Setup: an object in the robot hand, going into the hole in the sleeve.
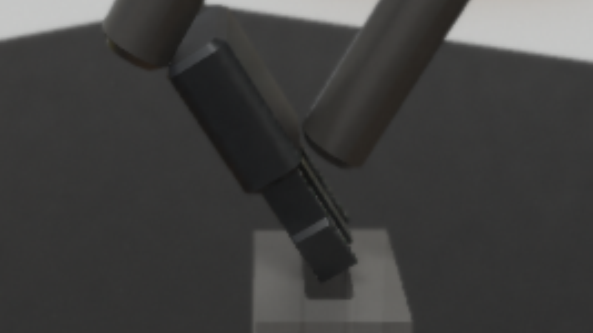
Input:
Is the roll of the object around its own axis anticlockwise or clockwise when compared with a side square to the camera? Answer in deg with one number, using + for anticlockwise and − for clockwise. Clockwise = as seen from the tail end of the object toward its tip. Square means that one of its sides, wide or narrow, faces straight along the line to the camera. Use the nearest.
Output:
-10
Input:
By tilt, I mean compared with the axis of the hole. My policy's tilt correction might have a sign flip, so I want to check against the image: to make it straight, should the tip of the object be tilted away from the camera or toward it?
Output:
The tip should be tilted toward the camera.
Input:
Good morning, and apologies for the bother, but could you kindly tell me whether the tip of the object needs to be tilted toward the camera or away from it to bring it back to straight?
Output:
Toward
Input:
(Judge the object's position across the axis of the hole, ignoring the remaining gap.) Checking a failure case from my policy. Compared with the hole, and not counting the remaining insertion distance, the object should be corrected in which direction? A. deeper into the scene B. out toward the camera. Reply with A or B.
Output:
B
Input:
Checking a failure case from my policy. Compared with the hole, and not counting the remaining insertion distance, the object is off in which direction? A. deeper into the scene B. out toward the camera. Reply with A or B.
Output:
A
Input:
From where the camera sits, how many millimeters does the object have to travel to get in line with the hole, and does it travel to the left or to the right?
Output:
1.2 mm, to the left
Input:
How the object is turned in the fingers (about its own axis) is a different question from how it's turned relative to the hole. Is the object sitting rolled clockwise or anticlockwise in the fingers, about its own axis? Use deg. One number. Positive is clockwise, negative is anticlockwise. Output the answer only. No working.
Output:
25
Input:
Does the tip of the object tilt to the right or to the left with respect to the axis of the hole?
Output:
Right
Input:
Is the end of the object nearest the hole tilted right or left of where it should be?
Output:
right
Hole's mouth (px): (326, 272)
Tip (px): (335, 249)
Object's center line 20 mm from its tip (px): (261, 136)
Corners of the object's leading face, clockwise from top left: (314, 236), (349, 217), (358, 263), (320, 283)
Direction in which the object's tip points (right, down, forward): [0.54, 0.76, 0.38]
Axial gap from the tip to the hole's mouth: 2.2 mm
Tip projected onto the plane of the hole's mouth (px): (335, 263)
